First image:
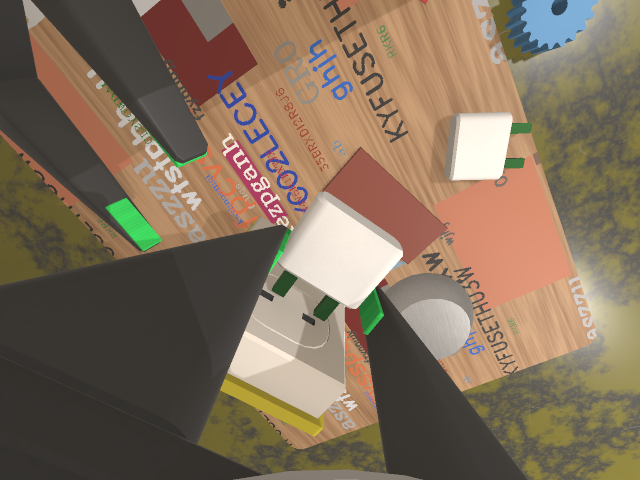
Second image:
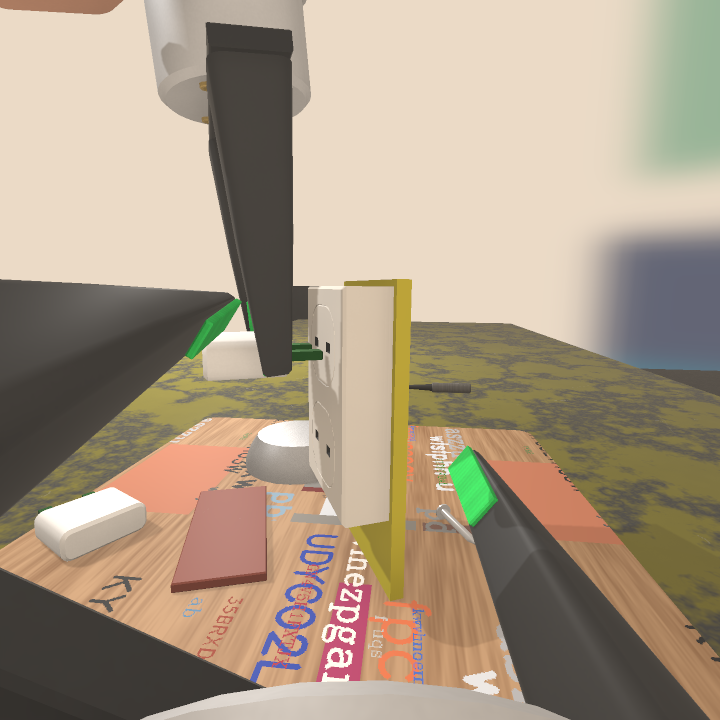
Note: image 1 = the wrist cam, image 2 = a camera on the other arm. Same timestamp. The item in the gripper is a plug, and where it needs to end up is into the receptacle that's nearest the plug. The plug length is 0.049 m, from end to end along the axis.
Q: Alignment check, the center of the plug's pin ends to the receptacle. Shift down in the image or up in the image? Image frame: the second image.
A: up
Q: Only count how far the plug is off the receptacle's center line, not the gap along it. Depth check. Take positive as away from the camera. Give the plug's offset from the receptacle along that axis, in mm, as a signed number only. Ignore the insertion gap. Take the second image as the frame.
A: +4.3
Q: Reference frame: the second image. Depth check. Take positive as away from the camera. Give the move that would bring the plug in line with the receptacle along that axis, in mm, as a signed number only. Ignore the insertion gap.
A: -4.3
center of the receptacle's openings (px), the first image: (287, 307)
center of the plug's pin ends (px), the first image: (298, 304)
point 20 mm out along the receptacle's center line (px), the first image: (312, 275)
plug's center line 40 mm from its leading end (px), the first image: (350, 238)
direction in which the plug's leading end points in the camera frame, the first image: [-0.57, 0.75, 0.33]
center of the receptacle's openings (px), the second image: (322, 344)
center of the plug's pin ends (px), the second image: (316, 350)
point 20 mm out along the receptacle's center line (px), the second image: (278, 346)
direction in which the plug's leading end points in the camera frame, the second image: [0.95, -0.04, 0.32]
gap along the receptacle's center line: 1.9 mm
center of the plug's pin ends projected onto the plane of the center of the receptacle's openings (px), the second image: (320, 350)
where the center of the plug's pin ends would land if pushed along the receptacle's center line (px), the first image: (296, 307)
